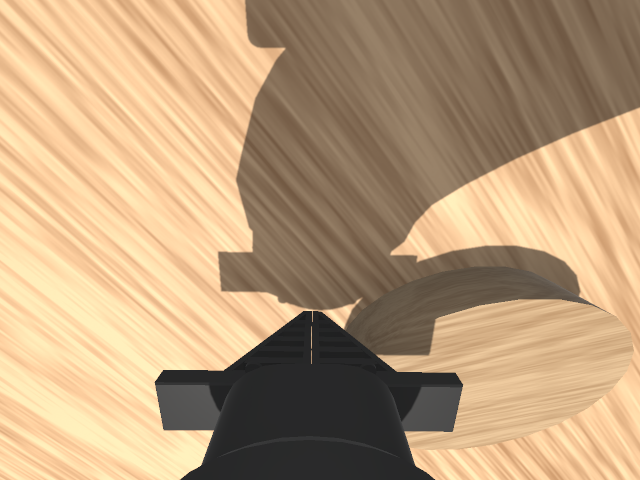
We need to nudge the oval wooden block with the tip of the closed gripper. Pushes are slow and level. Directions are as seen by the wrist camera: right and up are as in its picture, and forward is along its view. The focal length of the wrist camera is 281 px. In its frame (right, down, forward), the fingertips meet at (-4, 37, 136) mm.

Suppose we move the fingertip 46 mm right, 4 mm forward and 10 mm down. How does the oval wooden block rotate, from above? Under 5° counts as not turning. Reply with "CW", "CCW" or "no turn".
no turn

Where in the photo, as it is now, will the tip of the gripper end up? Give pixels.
(405, 335)

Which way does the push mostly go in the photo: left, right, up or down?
right

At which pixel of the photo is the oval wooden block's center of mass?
(466, 355)

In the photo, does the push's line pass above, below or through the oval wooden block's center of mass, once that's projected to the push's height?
Through it

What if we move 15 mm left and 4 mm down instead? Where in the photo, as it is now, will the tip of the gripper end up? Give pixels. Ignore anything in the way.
(281, 325)
